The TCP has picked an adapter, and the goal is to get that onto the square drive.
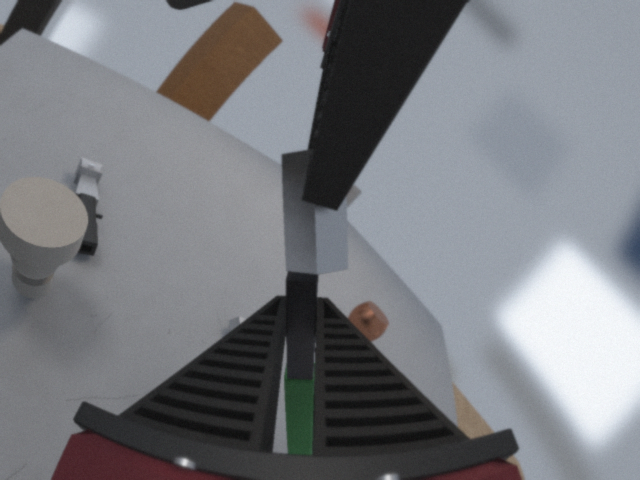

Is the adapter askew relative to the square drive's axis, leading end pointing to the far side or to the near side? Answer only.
Near side
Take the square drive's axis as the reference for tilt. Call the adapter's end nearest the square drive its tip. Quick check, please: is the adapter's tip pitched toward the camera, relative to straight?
Yes
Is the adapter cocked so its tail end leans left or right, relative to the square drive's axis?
Left
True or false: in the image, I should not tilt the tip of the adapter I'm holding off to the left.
False
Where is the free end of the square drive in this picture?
(302, 274)
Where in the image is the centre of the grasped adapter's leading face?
(317, 266)
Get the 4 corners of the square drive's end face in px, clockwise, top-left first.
(288, 268), (318, 269), (318, 281), (285, 280)
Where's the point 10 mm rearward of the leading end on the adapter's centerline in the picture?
(315, 233)
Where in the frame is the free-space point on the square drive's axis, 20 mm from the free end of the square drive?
(304, 209)
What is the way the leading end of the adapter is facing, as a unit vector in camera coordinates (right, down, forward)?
[0.03, 0.99, 0.13]
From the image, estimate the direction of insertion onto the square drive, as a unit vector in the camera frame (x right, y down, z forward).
[-0.04, 0.96, 0.29]
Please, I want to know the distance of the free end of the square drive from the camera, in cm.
8.3 cm
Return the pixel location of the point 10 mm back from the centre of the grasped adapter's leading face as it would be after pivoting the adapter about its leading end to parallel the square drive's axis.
(318, 234)
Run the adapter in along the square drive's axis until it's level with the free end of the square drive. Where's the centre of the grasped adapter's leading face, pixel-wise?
(316, 275)
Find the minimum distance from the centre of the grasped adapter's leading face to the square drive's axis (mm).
4.2 mm
